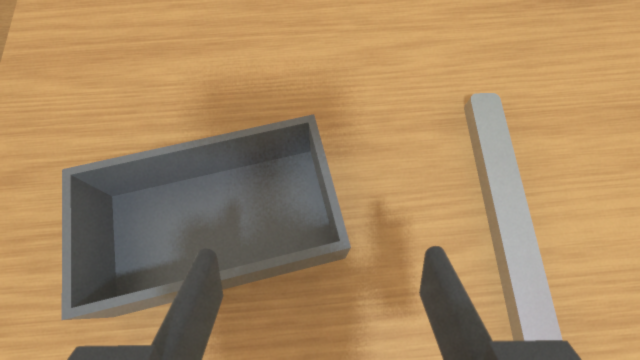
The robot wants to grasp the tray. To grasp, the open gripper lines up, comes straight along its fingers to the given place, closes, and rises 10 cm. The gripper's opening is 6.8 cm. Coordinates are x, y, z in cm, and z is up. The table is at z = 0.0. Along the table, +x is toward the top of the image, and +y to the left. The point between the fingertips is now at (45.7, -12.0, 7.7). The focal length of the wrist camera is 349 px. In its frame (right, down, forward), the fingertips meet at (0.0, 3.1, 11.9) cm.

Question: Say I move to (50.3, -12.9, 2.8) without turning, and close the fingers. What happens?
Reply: It's held firmly, and lifts cleanly.

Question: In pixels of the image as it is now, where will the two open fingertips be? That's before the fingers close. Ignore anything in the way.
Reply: (271, 190) and (403, 189)

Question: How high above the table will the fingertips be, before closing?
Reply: 2.8 cm

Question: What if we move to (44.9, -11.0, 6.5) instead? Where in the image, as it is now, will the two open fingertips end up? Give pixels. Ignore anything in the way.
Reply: (200, 300) and (387, 298)

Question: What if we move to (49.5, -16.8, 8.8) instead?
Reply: (359, 157) and (556, 155)
